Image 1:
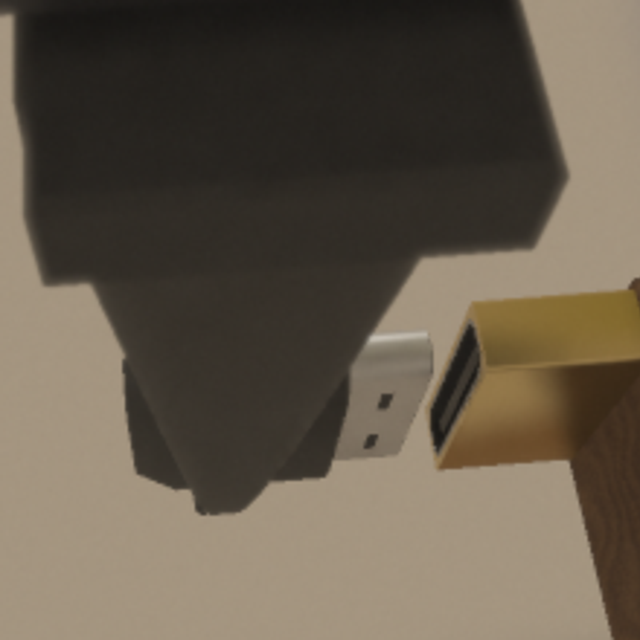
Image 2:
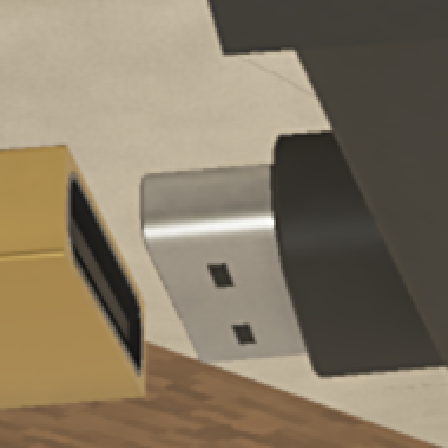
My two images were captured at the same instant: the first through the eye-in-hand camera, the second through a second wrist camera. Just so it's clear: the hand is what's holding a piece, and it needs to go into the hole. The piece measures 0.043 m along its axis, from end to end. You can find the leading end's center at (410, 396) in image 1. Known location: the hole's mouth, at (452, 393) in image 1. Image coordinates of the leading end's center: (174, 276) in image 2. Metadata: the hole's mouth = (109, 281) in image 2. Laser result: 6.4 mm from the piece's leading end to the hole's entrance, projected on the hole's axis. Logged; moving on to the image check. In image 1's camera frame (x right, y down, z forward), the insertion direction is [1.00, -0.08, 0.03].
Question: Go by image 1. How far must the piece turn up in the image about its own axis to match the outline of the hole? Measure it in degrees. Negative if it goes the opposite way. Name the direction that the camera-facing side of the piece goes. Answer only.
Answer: 0
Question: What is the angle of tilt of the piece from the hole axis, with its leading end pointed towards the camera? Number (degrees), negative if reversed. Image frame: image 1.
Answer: -1
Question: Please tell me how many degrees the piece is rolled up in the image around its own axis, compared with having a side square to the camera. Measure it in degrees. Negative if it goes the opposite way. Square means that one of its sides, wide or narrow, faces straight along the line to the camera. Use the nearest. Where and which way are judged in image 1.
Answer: 24
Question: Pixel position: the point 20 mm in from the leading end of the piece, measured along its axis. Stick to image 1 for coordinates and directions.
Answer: (279, 407)
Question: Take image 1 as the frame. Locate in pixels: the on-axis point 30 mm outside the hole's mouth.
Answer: (256, 409)
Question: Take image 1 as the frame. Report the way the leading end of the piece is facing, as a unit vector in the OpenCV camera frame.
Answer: [1.00, -0.08, 0.04]
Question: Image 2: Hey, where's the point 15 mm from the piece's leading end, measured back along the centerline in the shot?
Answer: (326, 262)
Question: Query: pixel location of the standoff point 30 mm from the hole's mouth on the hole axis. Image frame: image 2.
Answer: (413, 257)
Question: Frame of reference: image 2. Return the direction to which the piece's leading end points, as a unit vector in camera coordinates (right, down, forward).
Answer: [-1.00, 0.09, -0.02]
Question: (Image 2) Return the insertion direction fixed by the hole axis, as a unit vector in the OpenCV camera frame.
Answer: [-1.00, 0.08, -0.03]
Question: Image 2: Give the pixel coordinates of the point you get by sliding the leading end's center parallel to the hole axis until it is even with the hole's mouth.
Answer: (109, 281)
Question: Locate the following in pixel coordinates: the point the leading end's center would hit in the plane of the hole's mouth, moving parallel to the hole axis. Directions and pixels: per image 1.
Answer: (452, 393)
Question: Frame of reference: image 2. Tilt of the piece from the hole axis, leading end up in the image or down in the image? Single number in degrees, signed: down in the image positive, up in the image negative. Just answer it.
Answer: 0
